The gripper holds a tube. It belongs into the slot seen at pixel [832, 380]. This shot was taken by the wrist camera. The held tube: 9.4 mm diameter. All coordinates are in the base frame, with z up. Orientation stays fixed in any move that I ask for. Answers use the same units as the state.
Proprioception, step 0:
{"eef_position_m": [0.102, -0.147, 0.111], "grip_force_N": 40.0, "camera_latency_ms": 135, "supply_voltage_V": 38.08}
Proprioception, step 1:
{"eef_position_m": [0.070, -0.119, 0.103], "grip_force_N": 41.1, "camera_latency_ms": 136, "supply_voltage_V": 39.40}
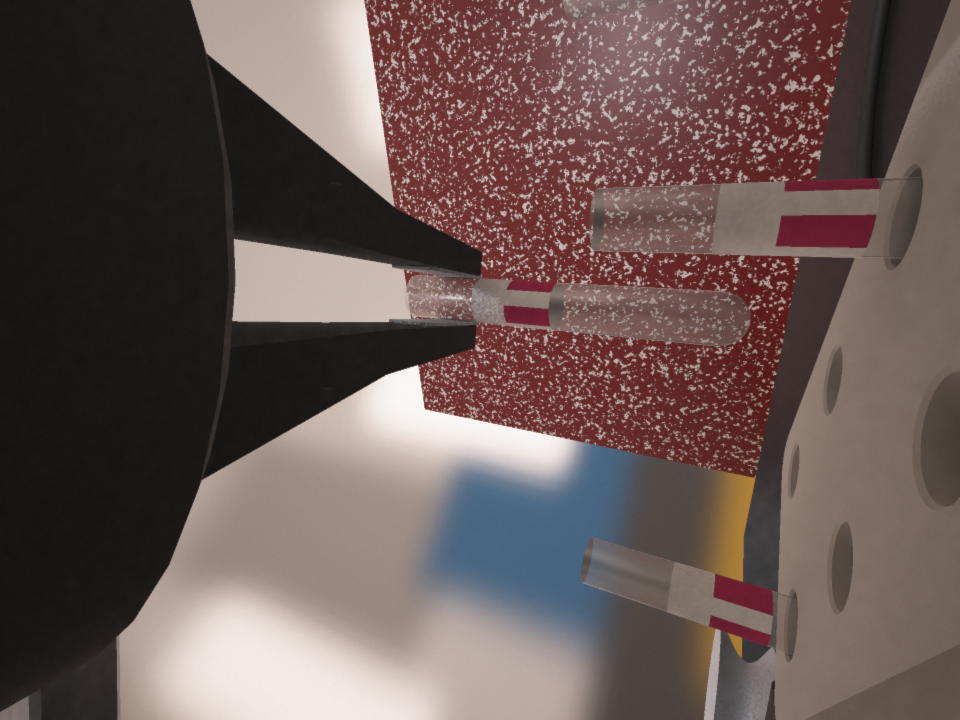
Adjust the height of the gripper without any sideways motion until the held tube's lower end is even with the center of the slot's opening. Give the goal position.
[0.070, -0.119, 0.089]

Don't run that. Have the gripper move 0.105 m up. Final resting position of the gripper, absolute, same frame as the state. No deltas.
[0.070, -0.119, 0.208]

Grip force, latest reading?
41.1 N
